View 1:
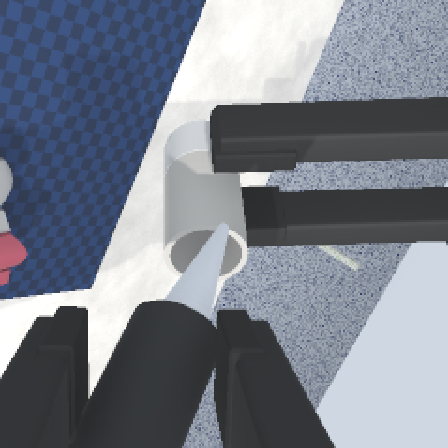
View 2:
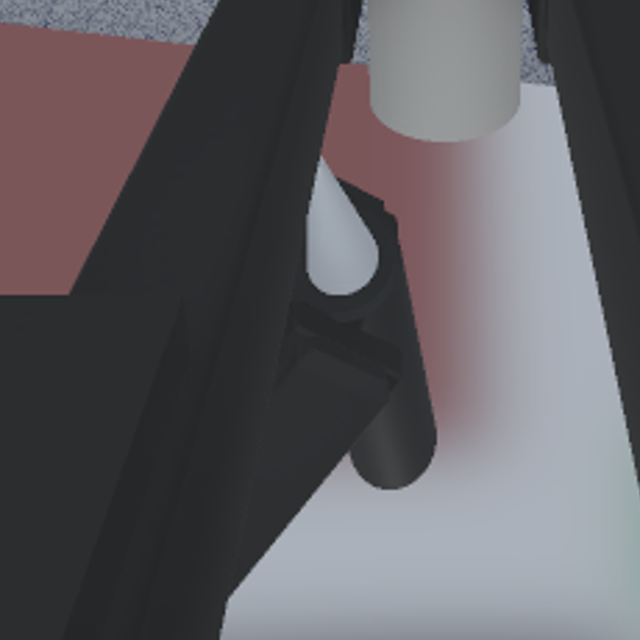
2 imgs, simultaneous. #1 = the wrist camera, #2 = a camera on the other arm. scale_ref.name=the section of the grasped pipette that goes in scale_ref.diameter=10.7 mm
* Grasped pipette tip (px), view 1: (224, 226)
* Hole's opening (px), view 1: (206, 255)
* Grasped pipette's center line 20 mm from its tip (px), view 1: (190, 301)
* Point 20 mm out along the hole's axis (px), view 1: (209, 323)
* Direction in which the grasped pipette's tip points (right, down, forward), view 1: [0.36, -0.76, 0.54]
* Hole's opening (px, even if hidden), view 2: (445, 96)
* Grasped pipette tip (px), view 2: (315, 162)
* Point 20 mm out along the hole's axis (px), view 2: (445, 222)
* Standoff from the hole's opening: 7.8 mm
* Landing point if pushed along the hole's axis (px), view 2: (313, 111)
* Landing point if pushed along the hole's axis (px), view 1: (222, 201)
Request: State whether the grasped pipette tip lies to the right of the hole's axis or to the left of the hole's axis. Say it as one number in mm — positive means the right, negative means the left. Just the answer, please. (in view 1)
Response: 4.4
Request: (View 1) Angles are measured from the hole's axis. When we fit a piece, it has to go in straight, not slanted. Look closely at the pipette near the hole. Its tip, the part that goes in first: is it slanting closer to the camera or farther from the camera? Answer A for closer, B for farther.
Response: A
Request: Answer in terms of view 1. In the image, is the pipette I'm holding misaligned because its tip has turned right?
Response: Yes
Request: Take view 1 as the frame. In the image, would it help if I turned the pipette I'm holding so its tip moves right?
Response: No
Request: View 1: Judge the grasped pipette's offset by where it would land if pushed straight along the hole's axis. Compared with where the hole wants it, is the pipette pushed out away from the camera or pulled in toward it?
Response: Pulled in
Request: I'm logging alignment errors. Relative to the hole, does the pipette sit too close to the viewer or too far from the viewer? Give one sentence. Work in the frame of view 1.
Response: It sits too close to the viewer.
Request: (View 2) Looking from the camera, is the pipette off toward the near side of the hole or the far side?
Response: Near side
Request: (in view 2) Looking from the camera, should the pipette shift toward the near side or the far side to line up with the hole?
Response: Far side
